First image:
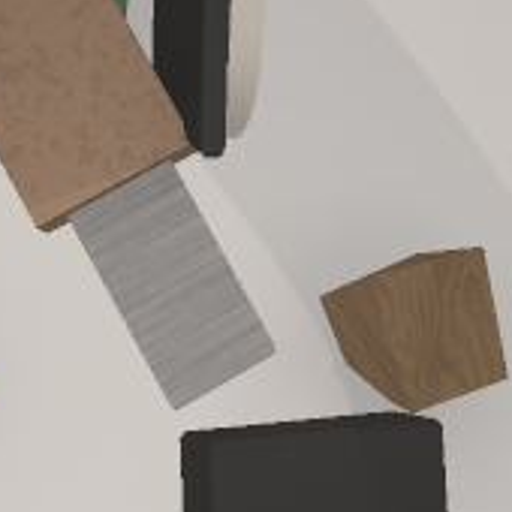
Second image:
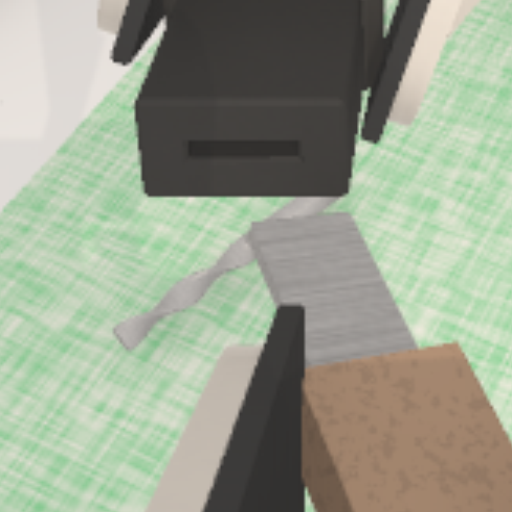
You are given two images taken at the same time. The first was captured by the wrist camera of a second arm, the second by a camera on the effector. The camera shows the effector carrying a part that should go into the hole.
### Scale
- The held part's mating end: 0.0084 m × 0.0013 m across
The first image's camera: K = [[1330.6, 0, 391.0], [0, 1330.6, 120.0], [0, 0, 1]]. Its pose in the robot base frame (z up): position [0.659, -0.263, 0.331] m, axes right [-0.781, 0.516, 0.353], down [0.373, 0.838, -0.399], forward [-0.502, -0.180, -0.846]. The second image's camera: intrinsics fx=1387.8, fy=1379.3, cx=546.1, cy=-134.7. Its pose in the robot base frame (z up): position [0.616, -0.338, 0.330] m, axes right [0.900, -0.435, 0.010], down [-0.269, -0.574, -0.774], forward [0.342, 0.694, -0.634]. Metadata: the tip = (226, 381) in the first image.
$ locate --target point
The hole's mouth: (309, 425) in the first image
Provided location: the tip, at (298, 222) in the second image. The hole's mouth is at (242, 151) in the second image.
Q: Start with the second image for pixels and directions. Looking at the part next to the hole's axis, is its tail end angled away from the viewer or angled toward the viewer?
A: Away
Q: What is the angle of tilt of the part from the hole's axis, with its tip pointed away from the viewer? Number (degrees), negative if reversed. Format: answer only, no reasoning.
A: -3.6
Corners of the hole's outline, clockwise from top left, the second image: (187, 143), (297, 143), (298, 159), (188, 159)
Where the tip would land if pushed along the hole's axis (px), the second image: (303, 197)
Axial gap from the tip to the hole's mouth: 3.2 mm
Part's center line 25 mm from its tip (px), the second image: (420, 488)
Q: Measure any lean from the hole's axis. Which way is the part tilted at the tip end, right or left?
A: Left
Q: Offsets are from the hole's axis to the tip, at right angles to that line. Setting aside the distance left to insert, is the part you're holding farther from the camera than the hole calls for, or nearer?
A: Farther
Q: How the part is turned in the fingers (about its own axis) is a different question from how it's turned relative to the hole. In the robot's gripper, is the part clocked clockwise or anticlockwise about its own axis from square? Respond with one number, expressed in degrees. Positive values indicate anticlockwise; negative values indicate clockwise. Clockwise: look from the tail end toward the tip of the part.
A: -17.4
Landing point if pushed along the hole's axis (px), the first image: (228, 426)
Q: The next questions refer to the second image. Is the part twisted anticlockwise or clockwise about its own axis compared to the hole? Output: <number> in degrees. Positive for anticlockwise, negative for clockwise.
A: -15.2
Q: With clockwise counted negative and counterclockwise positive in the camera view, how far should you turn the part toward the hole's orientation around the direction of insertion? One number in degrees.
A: +15.2°
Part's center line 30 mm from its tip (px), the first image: (28, 23)
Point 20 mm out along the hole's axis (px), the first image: (294, 138)
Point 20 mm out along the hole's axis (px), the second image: (194, 329)
